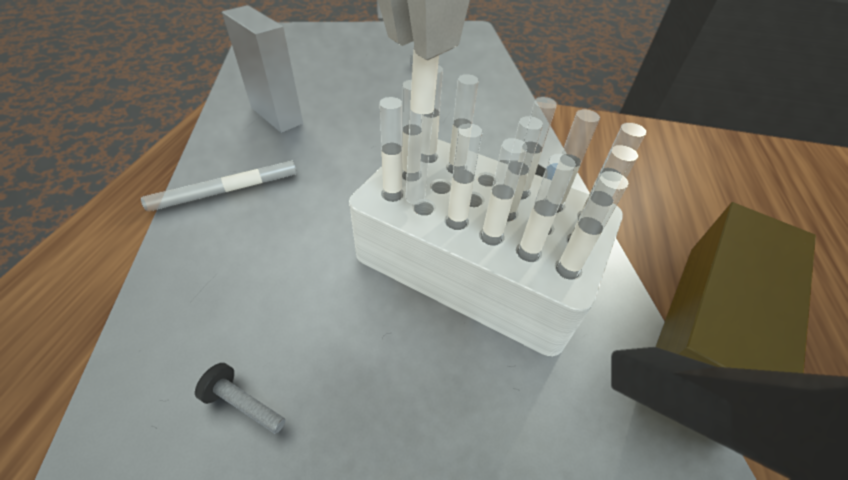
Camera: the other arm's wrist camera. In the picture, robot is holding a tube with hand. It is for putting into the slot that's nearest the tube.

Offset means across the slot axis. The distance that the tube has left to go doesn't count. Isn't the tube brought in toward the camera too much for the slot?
Yes

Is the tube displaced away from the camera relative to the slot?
No

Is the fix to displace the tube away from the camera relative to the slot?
Yes

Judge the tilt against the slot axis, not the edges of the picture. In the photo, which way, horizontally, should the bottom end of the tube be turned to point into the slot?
Right

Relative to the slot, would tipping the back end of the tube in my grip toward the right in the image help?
No

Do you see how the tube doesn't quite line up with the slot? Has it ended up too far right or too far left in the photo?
It's ended up too far left.

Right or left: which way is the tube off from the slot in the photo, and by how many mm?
Left, 4.5 mm

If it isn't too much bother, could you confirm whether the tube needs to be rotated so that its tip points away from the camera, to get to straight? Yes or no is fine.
Yes

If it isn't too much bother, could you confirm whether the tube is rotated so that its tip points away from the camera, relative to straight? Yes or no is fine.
No

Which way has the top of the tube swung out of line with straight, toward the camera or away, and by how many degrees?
Away from the camera, 5°
